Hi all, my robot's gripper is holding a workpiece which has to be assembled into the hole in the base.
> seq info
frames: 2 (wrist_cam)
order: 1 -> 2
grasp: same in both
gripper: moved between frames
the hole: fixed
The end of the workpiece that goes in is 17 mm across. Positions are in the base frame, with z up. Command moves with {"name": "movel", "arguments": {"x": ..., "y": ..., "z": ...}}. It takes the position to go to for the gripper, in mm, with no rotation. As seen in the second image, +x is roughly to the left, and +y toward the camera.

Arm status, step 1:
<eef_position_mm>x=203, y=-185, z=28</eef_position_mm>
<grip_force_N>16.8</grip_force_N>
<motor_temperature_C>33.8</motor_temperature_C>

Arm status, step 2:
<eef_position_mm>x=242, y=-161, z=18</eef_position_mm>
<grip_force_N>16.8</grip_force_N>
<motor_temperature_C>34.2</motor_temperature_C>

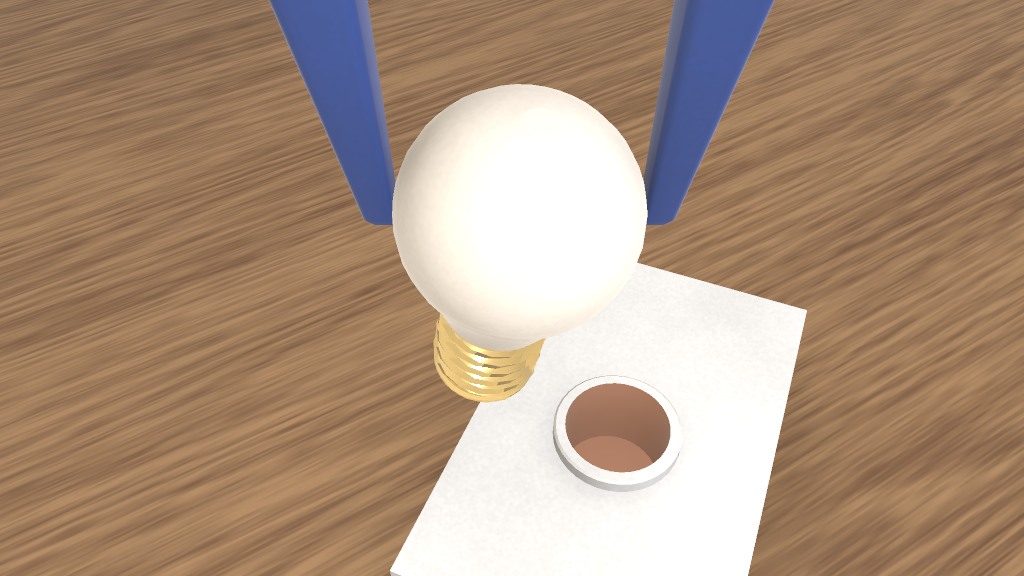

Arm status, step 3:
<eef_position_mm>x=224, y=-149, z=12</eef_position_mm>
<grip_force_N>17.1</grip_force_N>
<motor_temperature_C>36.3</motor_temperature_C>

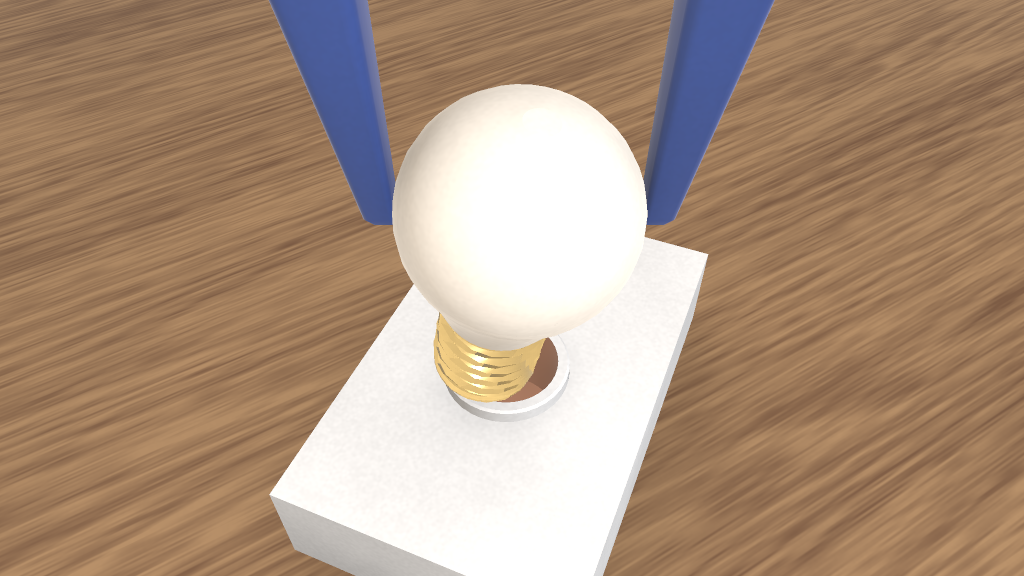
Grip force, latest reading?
17.1 N
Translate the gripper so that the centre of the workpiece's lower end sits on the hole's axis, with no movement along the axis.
{"name": "movel", "arguments": {"x": 220, "y": -152, "z": 12}}
